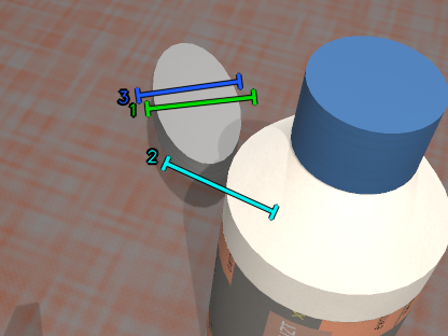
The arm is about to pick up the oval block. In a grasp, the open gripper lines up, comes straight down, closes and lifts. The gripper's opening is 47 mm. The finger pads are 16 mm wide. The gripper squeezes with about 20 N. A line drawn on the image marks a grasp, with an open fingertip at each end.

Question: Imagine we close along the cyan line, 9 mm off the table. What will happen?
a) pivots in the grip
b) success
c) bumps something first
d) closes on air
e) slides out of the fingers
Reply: c
